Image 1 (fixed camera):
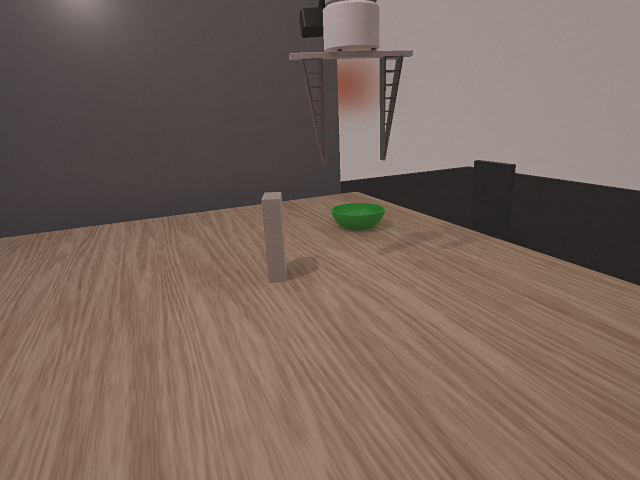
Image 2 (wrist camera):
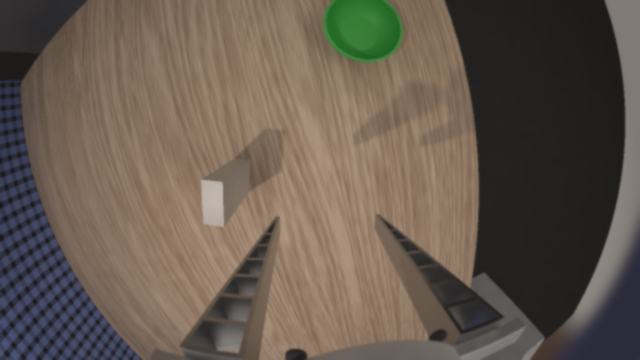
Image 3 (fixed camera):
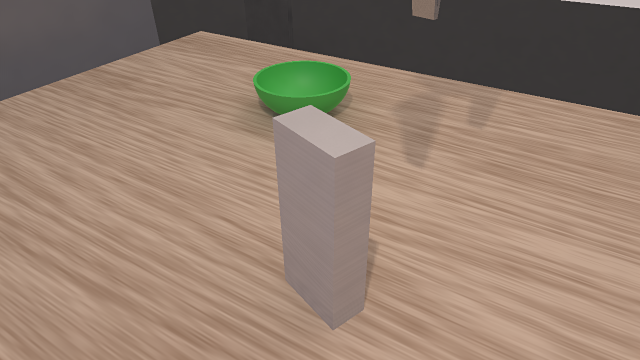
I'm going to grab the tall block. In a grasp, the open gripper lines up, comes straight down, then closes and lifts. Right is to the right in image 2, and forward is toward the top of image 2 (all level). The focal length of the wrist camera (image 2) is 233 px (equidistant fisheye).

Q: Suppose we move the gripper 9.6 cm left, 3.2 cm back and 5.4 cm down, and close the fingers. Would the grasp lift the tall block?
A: No

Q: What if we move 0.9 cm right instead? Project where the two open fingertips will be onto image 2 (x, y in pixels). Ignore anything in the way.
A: [293, 223] and [387, 220]

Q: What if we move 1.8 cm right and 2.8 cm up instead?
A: [307, 244] and [414, 238]

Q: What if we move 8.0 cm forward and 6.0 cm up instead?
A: [252, 88] and [428, 94]

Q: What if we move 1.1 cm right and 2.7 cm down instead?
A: [297, 208] and [378, 206]
